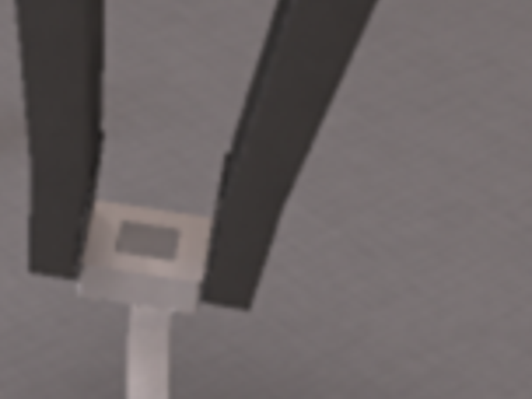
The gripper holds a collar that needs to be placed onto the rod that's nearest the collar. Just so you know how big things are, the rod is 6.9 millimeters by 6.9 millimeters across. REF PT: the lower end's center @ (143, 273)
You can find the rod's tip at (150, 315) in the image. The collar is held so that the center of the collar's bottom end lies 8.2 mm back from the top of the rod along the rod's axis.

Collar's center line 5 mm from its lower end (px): (146, 249)
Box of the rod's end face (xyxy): [128, 303, 171, 328]
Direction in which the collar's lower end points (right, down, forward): [-0.11, 0.78, 0.61]
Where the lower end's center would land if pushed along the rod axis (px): (143, 313)
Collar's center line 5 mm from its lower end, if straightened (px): (143, 248)
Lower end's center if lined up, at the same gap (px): (151, 276)
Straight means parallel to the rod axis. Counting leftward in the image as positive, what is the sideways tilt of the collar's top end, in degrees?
-6°
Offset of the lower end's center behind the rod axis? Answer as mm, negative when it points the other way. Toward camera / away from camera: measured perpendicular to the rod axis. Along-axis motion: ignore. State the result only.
0.8
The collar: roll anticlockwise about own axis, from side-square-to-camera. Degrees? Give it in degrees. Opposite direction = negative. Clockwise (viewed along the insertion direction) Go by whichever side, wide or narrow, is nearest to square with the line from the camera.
-1
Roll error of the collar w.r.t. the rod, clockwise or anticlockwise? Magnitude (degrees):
Clockwise, 1°
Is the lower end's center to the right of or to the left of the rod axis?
Left
